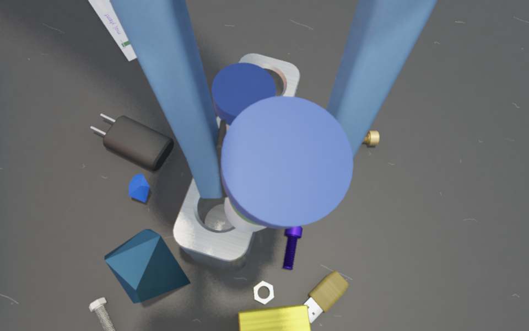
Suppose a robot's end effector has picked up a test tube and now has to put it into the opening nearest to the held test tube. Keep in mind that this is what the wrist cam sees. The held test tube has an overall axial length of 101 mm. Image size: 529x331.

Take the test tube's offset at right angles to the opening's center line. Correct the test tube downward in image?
No
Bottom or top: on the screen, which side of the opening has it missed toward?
bottom
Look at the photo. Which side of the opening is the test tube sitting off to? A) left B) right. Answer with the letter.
B
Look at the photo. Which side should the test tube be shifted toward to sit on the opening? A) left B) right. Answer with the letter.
A
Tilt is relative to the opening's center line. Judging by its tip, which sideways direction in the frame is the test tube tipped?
Left
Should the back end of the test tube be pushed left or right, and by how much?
Left, 4°
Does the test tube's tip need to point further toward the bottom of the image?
Yes
